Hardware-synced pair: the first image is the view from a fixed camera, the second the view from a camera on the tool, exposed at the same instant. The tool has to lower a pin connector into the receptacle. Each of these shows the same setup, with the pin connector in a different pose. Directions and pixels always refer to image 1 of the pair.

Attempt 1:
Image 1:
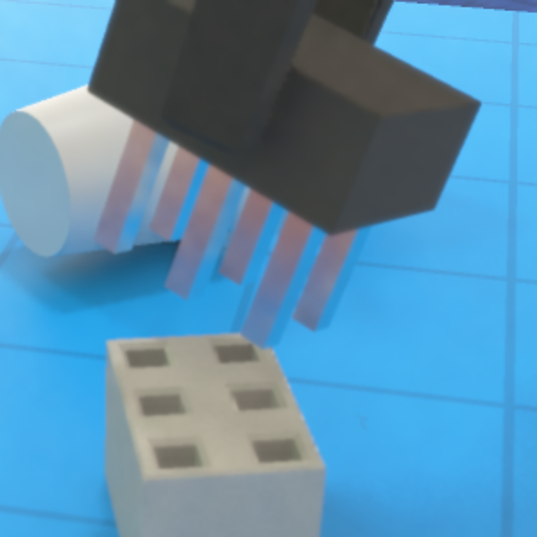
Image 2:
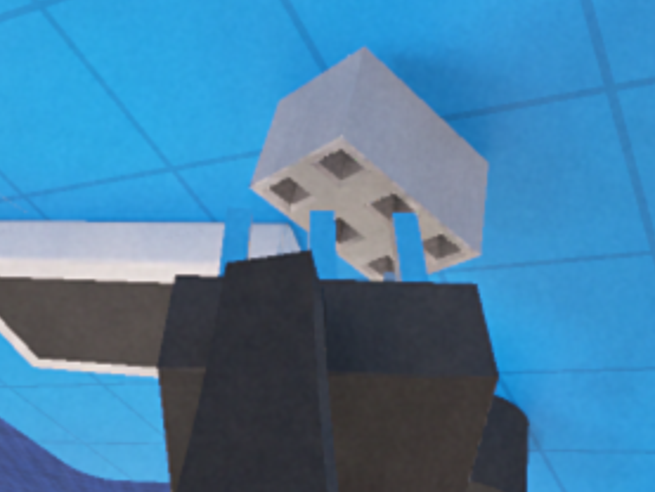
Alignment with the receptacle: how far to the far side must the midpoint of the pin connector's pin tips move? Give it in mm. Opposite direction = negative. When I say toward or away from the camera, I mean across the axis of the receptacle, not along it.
-9
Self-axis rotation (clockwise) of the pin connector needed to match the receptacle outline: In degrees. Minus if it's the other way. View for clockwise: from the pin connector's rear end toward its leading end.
43
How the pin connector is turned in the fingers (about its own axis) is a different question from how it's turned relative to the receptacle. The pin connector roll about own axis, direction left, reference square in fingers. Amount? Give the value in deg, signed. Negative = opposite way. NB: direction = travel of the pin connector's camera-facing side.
14
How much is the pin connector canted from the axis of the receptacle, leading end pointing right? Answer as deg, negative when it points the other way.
-17
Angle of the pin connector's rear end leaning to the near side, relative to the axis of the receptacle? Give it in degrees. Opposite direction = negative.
-3
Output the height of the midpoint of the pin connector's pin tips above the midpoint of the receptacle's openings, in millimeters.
12 mm

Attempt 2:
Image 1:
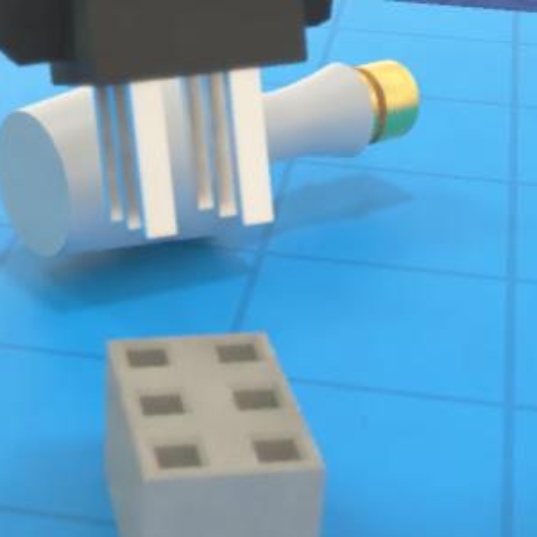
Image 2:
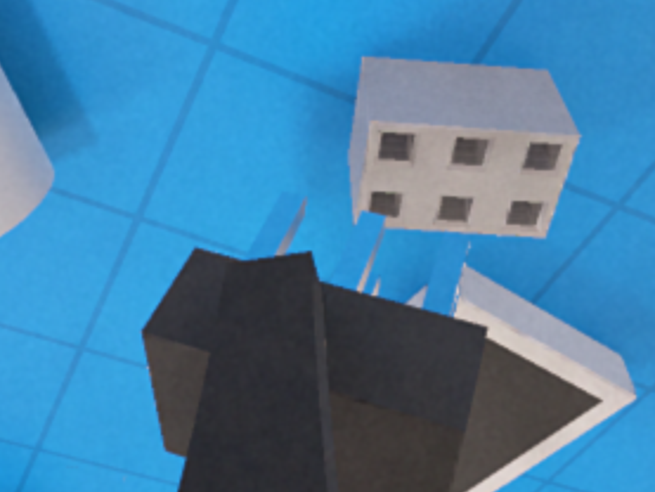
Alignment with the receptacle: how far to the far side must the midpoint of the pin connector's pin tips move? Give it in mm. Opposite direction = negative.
-16
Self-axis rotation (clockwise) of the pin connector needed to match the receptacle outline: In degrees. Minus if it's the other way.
4
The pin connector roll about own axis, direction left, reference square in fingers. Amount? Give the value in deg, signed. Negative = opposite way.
12
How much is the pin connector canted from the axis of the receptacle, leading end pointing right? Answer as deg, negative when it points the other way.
9
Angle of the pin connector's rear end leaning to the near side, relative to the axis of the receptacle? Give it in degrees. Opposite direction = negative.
-18
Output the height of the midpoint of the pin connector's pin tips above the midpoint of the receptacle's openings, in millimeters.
17 mm

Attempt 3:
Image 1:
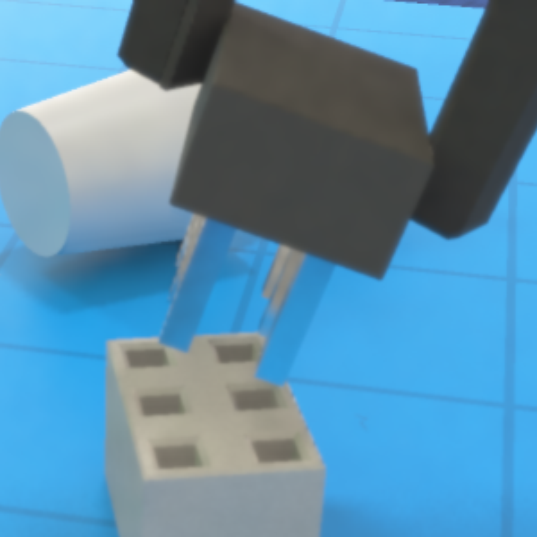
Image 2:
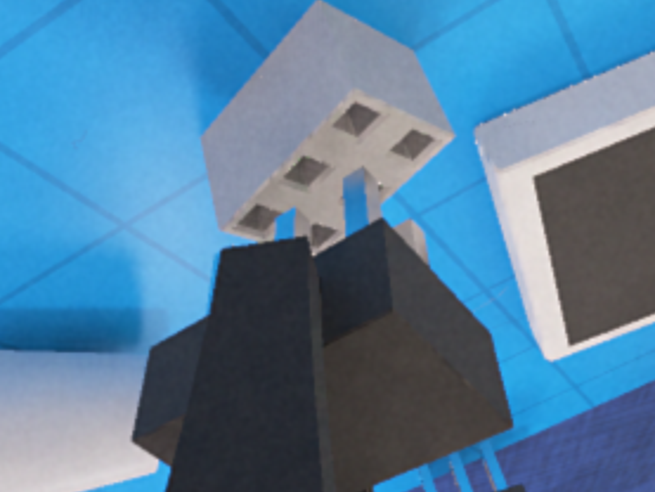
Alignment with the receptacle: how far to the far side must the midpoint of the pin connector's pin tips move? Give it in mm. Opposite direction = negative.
-5
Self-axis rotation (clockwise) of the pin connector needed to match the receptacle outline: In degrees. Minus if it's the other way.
-15
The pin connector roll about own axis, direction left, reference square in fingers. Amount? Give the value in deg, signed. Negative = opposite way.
-26
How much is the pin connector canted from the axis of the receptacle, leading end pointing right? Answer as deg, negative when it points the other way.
-17
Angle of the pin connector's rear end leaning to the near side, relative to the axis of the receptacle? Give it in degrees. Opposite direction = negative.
-3
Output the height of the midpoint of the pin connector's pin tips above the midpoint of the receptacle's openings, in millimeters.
9 mm

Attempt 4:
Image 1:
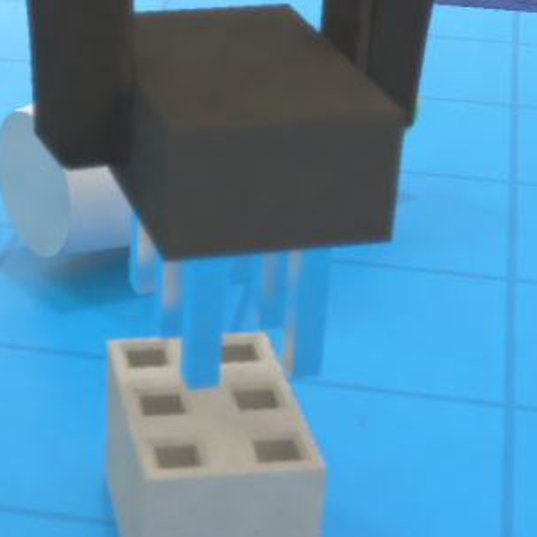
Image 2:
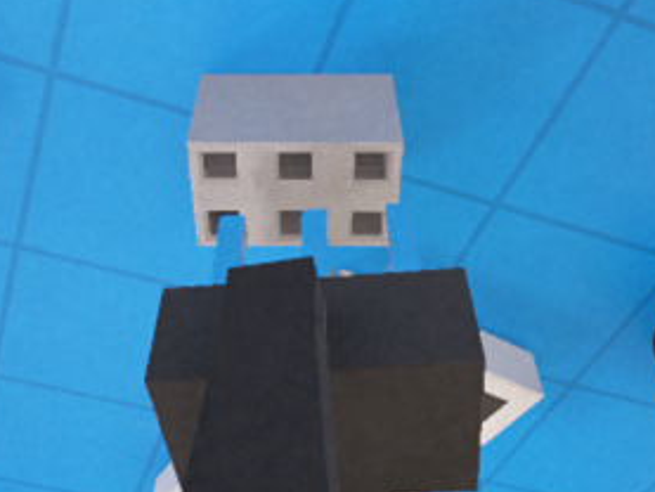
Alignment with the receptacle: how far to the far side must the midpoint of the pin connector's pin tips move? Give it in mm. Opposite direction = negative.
4
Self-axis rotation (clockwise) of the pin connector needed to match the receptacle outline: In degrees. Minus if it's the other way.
6
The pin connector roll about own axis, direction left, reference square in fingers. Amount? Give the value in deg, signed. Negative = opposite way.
6
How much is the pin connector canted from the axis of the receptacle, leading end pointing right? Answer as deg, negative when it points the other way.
0
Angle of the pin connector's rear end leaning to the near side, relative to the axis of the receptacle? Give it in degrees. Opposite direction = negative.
0
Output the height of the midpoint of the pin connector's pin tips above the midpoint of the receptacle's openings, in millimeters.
12 mm

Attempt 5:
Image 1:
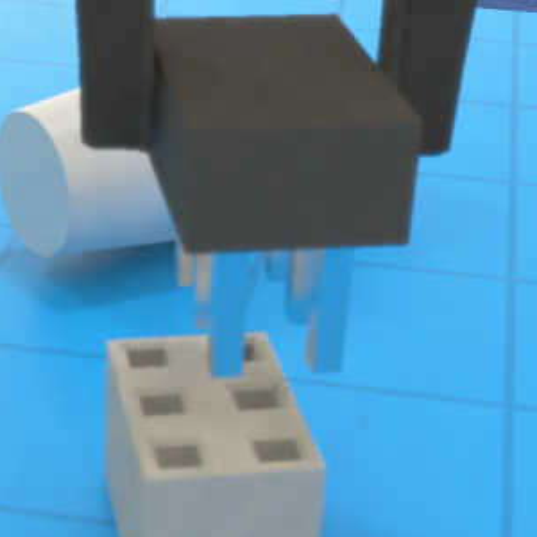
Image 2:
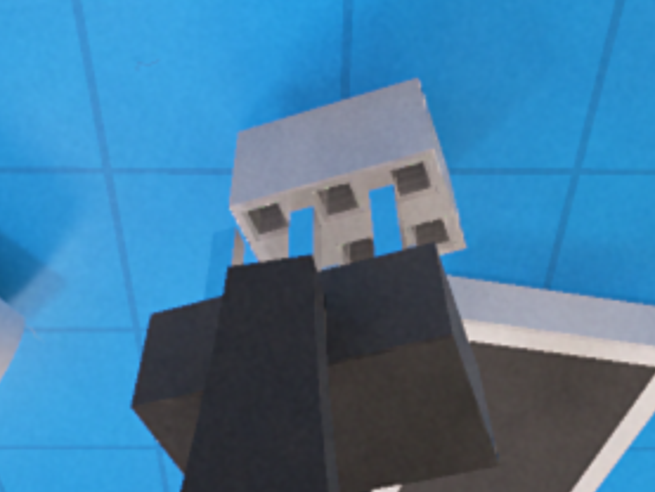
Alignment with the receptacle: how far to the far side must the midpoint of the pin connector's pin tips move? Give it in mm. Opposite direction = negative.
-5
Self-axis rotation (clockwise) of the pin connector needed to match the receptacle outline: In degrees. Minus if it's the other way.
0
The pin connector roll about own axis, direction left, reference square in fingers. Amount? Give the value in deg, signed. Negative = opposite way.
-8
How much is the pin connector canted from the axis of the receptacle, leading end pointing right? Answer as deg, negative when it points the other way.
0
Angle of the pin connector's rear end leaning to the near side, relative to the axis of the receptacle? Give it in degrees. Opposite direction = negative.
0
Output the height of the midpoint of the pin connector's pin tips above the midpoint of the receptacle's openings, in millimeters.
9 mm
